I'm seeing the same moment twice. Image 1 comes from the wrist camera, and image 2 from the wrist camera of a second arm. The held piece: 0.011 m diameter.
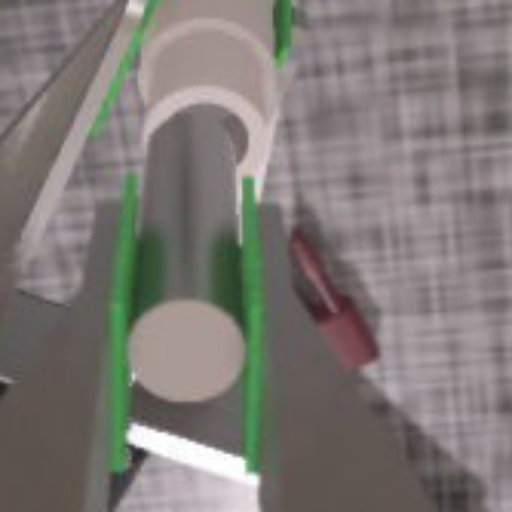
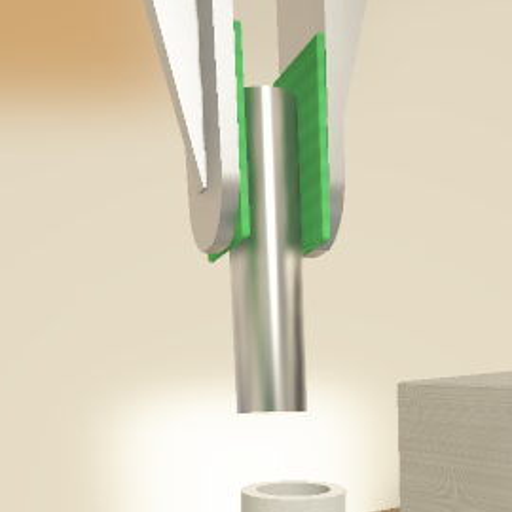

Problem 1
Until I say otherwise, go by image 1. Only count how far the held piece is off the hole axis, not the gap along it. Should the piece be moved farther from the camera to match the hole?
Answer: Yes
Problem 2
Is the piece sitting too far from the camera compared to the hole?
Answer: No
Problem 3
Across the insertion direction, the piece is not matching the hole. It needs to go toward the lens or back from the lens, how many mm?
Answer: Back from the lens, 4.7 mm.
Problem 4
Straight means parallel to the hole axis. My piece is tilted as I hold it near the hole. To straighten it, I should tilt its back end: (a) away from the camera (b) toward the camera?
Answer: a
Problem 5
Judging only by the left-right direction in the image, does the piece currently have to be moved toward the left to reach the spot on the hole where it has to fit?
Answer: No
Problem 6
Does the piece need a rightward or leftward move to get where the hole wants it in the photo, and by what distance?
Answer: Rightward, 1.8 mm
